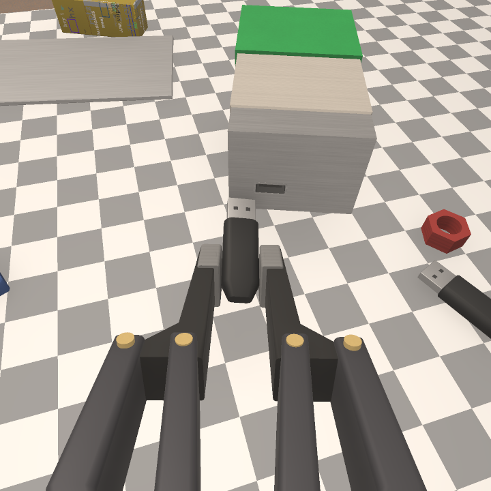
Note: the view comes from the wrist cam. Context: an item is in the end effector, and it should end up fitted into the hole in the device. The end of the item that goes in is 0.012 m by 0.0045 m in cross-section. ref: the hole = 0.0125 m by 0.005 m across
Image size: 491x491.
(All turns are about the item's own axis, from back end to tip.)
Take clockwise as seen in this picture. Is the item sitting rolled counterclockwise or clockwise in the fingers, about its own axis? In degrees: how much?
Clockwise, 7.1°

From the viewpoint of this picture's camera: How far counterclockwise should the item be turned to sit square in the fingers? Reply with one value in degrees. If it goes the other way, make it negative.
+7.1

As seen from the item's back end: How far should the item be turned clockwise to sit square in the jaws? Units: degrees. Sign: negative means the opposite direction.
-7.1
